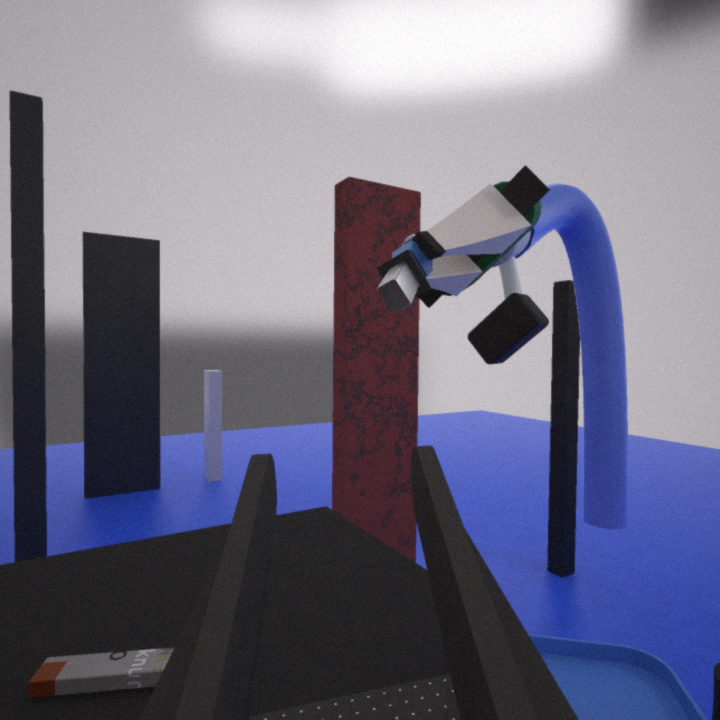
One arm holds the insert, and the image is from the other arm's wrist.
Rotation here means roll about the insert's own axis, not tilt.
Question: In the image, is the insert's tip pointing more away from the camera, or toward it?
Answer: toward

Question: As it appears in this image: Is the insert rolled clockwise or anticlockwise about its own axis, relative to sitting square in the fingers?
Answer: clockwise

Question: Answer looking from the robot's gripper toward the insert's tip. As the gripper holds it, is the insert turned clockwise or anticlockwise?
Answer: anticlockwise
